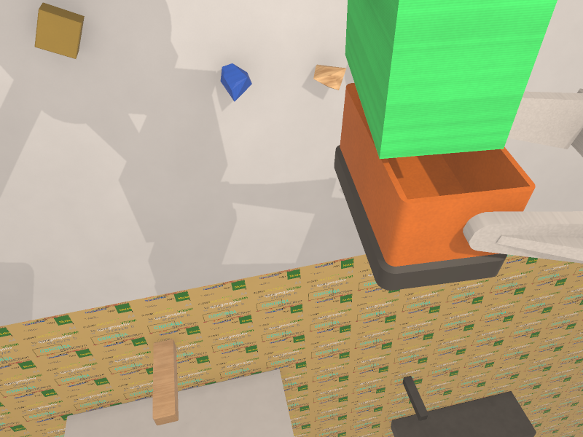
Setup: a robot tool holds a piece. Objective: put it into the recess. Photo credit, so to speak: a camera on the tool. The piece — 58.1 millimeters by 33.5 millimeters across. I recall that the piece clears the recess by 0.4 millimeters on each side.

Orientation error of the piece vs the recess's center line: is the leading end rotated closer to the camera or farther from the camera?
farther
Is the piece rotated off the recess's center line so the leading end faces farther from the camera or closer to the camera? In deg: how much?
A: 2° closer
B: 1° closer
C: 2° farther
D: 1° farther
C
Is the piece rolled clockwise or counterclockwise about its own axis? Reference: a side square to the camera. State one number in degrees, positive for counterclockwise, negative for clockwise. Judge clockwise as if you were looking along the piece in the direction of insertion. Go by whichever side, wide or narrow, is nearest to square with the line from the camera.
+20
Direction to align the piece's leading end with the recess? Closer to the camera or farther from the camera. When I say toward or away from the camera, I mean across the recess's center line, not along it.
closer
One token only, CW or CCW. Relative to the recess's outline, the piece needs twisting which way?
CCW
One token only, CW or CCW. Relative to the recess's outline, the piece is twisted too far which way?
CW
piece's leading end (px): [413, 95]
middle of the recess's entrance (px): [428, 129]
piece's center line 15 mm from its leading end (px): [421, 49]
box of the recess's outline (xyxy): [350, 78, 530, 199]
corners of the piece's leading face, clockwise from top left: [345, 54], [439, 47], [503, 149], [379, 159]
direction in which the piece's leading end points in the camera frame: [0.04, 0.69, 0.72]
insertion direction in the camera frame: [-0.01, 0.71, 0.71]
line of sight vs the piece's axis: 59°
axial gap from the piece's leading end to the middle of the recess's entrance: 6.5 mm
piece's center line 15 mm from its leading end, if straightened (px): [423, 48]
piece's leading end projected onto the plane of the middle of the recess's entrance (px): [409, 113]
